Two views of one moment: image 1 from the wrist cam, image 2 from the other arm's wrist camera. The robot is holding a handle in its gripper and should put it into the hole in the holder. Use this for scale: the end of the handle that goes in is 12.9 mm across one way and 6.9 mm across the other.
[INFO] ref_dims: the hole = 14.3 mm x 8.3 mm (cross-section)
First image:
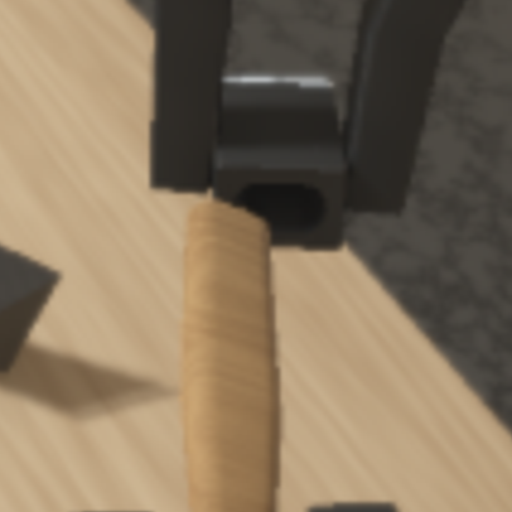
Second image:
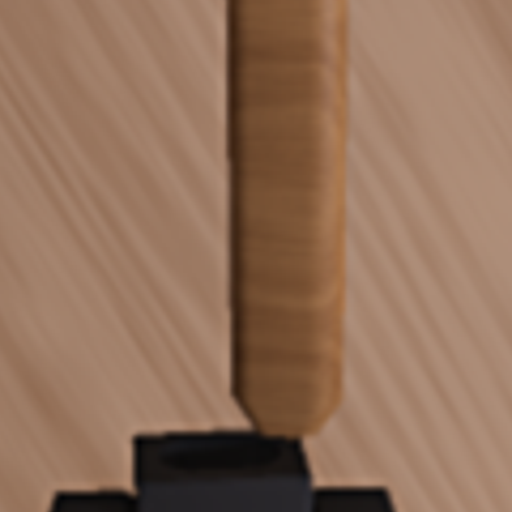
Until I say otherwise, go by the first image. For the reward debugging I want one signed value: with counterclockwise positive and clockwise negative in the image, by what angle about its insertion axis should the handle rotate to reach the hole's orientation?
20.6°

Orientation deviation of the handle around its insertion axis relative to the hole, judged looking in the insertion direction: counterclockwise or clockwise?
clockwise

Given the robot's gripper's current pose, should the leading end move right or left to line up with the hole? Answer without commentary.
Right

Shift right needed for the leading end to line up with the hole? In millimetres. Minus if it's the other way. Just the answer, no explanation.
8

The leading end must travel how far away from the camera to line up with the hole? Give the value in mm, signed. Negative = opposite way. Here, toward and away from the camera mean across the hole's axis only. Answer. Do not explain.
0
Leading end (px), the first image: (227, 218)
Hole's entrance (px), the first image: (279, 208)
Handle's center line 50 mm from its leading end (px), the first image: (230, 388)
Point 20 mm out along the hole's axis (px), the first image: (284, 267)
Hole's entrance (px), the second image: (219, 453)
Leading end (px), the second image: (286, 428)
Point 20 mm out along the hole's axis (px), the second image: (216, 287)
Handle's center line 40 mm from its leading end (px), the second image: (286, 81)
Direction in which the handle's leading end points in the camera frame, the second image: [0.01, 0.91, 0.41]
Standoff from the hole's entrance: 2 mm
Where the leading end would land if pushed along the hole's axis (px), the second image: (286, 447)
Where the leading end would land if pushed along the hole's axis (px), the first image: (227, 211)
